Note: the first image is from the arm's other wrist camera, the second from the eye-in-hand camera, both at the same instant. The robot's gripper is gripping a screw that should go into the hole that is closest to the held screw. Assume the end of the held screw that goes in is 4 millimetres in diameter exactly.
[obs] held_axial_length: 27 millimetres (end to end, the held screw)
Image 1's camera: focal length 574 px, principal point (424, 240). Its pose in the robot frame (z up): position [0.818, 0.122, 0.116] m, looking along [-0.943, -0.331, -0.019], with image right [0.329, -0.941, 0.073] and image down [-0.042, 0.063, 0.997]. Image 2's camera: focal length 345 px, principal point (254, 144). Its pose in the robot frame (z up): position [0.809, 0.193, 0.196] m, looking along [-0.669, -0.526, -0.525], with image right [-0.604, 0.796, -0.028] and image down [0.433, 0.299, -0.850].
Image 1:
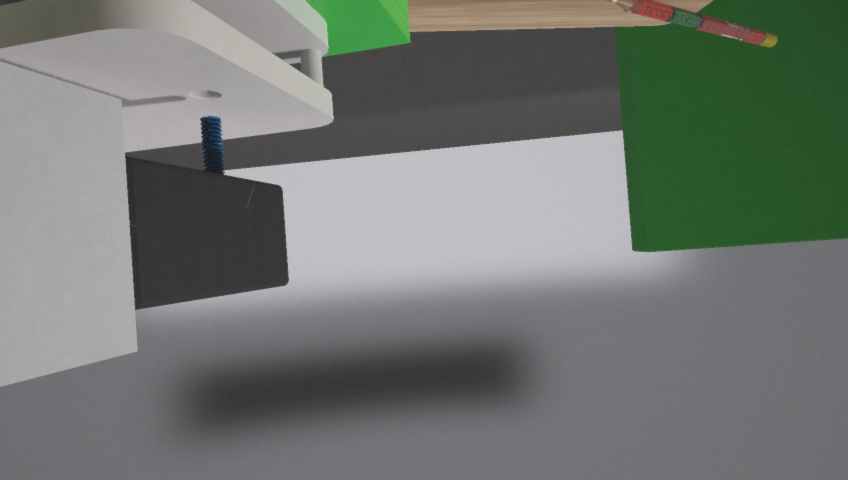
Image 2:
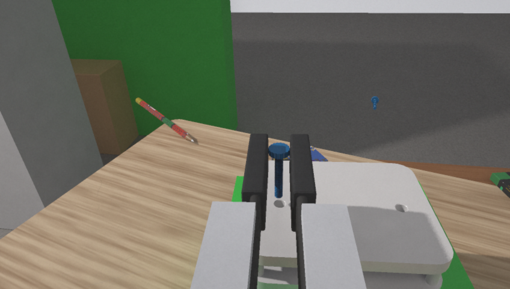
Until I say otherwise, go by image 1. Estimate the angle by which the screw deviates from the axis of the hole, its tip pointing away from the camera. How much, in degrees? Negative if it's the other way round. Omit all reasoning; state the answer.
0
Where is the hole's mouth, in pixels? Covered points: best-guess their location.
(205, 94)
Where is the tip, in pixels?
(210, 118)
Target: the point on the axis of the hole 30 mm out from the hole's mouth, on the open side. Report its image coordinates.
(215, 249)
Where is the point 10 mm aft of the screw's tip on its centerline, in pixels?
(214, 169)
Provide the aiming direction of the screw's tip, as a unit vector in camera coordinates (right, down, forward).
[-0.07, -1.00, 0.02]
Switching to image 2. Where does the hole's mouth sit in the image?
(279, 203)
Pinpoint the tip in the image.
(278, 195)
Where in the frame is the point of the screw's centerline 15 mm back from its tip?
(278, 170)
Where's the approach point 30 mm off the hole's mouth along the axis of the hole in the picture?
(280, 152)
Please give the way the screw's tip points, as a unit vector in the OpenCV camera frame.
[0.03, 0.85, 0.53]
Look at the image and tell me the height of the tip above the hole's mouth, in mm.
4.6 mm
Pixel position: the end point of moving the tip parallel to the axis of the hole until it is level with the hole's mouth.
(278, 203)
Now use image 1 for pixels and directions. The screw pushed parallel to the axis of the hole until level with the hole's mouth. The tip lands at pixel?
(209, 94)
